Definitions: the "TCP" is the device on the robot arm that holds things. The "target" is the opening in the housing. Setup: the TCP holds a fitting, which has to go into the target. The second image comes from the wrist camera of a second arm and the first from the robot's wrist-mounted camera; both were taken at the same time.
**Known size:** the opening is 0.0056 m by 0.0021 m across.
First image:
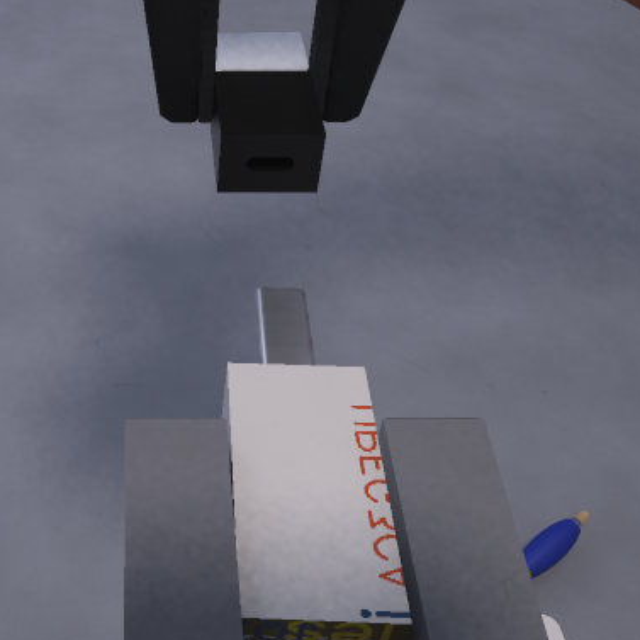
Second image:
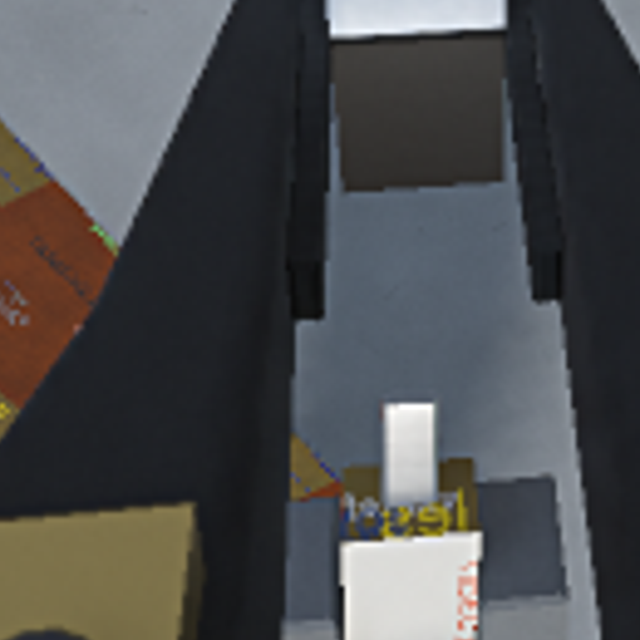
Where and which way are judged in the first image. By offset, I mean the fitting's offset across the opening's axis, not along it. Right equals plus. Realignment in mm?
1.2 mm
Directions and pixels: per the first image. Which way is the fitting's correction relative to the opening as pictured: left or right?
Right
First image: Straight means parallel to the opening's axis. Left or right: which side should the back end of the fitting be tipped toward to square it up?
Right
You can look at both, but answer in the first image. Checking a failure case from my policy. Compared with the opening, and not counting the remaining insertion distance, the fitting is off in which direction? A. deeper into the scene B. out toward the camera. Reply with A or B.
B
